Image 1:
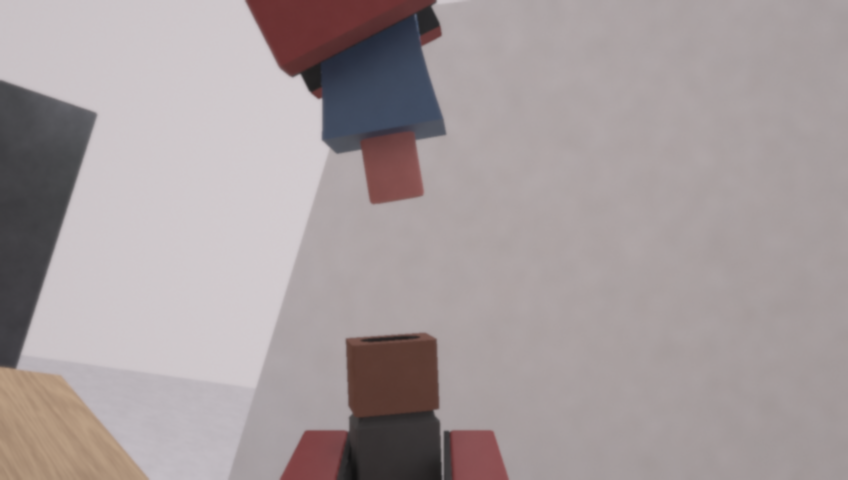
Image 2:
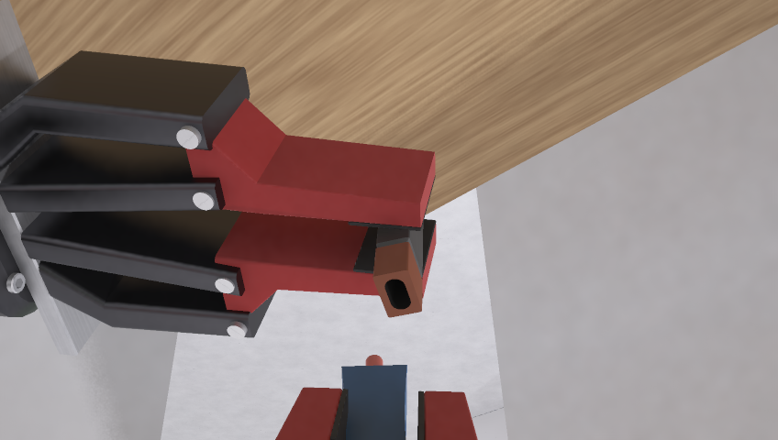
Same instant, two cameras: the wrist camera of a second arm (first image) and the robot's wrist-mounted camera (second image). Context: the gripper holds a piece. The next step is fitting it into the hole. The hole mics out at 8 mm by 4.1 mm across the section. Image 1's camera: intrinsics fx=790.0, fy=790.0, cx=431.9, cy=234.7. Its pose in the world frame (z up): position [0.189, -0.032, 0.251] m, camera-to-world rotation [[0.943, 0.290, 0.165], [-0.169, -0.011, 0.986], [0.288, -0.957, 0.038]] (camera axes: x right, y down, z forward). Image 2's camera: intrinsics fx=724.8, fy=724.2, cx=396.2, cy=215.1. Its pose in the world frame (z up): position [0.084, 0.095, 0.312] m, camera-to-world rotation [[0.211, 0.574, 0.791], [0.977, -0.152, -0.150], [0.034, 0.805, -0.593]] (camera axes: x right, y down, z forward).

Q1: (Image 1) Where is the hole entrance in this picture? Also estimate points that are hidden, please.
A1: (390, 338)

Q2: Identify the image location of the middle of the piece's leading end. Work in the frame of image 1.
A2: (397, 199)

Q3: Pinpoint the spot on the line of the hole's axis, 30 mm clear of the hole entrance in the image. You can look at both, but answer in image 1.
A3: (381, 109)

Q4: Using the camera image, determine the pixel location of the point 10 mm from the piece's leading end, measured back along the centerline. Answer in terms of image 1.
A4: (384, 122)

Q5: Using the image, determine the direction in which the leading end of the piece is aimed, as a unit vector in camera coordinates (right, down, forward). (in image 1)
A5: [0.16, 0.98, -0.06]

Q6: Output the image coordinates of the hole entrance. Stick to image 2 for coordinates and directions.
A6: (397, 294)

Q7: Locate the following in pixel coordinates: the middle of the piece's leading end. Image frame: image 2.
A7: (374, 369)

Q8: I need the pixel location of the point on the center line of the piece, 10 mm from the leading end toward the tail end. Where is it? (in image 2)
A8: (375, 409)

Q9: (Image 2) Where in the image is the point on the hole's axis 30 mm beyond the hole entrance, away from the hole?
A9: (391, 417)

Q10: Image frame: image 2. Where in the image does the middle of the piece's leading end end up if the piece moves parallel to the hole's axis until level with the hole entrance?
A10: (380, 301)

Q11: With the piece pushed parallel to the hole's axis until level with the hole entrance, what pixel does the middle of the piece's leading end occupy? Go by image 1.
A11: (402, 342)

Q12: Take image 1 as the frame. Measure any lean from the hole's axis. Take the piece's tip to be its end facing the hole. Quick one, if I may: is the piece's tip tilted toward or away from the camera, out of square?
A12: Toward

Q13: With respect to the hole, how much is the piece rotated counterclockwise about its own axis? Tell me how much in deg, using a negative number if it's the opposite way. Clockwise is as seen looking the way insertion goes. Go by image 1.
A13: -16

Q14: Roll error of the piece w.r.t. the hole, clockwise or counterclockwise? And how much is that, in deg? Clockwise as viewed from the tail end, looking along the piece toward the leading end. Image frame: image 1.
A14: clockwise, 16°

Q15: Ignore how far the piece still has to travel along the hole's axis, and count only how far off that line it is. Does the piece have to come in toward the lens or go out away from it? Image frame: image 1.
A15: out

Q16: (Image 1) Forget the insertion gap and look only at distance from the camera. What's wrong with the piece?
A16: Too close to the camera.

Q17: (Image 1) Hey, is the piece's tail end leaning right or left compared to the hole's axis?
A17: left

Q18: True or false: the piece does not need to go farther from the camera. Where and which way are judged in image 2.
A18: True

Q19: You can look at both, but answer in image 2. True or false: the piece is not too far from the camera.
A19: False

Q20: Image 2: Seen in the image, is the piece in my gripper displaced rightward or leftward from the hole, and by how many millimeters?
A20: Leftward, 3.4 mm
